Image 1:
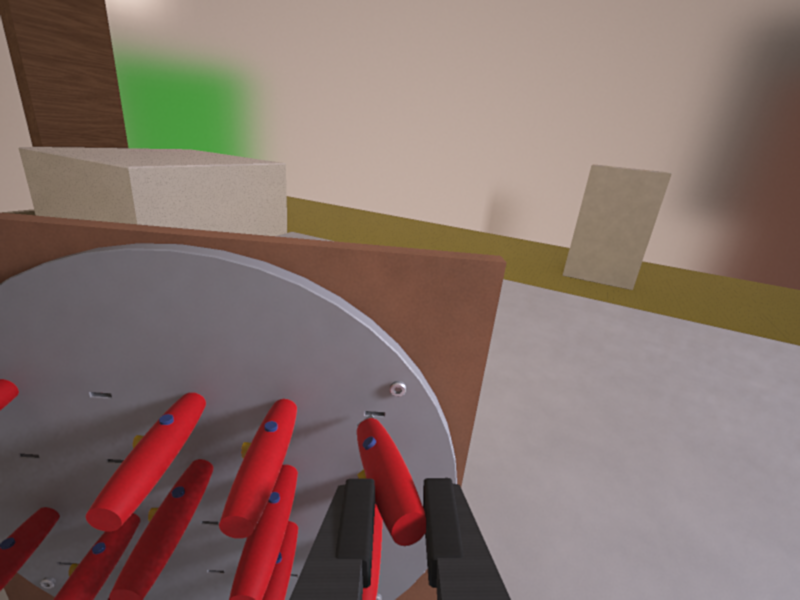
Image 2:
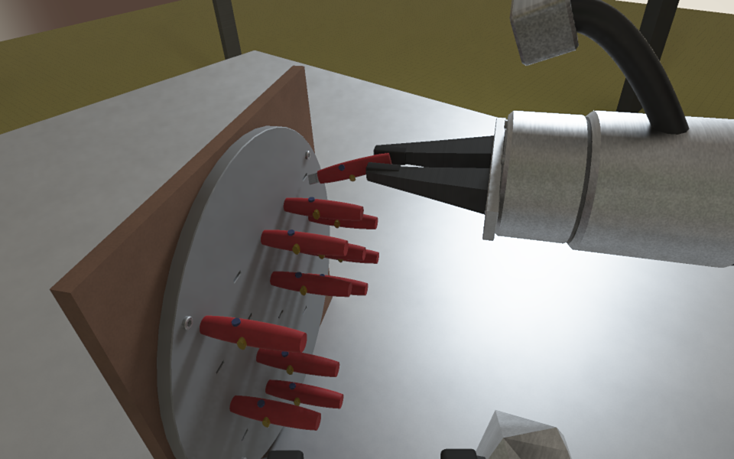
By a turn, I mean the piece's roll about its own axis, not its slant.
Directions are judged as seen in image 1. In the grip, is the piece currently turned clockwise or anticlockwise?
Anticlockwise
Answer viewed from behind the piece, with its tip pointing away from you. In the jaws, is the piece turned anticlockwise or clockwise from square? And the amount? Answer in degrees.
Anticlockwise, 33.4 deg
